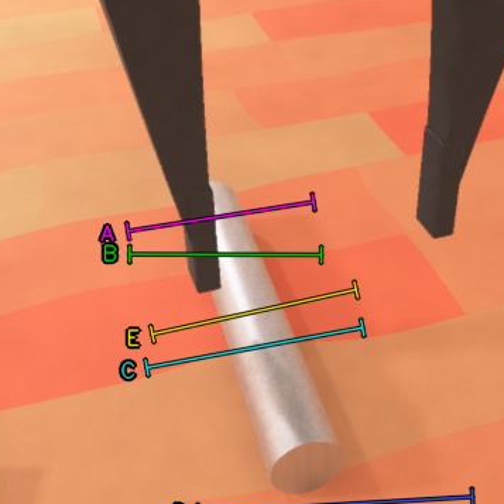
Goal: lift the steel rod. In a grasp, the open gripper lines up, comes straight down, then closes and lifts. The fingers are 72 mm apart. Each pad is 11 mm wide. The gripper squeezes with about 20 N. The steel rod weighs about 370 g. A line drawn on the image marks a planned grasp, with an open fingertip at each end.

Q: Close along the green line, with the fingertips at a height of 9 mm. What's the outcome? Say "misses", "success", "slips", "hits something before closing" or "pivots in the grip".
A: pivots in the grip
